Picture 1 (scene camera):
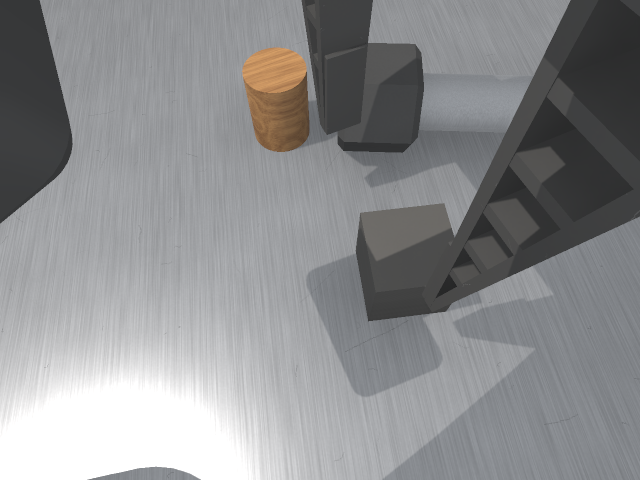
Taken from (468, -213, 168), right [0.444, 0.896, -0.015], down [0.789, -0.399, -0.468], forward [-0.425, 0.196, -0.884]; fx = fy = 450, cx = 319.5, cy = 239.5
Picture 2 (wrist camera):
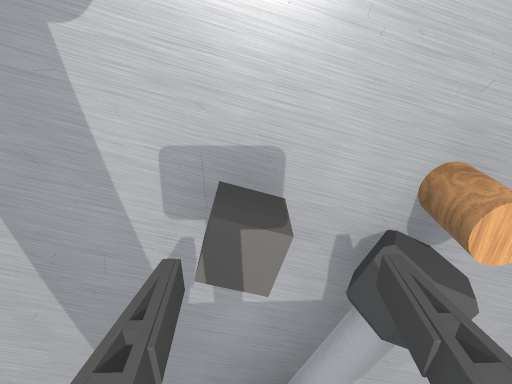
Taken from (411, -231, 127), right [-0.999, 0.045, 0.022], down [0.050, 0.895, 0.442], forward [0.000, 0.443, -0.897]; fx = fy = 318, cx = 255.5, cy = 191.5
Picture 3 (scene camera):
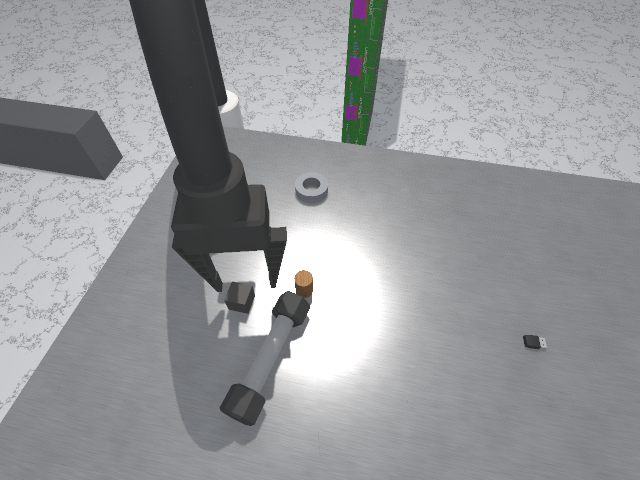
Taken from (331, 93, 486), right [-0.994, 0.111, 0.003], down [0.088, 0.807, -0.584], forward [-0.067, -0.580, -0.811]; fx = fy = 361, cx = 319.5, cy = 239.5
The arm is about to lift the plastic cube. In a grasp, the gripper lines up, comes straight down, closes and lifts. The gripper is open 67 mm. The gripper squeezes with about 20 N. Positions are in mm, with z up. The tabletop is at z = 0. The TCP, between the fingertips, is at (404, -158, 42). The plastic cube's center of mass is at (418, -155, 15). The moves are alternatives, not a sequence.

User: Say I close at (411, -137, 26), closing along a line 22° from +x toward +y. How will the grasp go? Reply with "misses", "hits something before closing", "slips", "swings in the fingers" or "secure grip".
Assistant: slips

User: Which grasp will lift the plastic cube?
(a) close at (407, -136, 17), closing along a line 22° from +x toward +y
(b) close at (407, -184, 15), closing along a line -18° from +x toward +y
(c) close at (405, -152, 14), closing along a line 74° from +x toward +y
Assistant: (c)

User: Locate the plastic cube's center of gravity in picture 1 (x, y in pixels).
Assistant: (404, 264)

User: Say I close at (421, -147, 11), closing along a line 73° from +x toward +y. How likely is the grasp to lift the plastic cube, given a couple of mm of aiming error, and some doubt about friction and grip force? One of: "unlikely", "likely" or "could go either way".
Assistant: likely

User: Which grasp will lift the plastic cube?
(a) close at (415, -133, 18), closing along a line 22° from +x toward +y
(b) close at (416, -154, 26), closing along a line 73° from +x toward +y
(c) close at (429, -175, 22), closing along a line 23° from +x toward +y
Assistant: (b)

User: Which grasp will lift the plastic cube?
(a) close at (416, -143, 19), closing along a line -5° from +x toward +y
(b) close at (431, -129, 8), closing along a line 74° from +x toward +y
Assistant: (a)
